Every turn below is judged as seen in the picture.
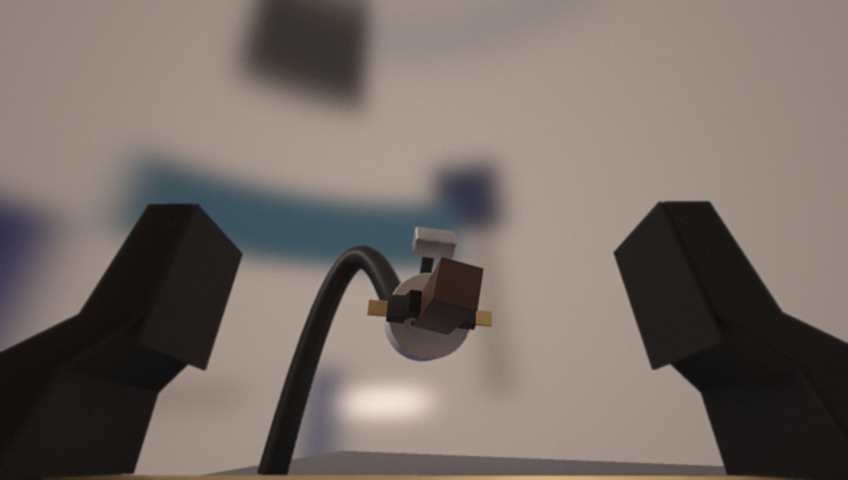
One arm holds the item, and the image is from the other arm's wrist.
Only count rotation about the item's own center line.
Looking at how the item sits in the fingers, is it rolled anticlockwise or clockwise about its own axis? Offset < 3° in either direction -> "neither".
clockwise
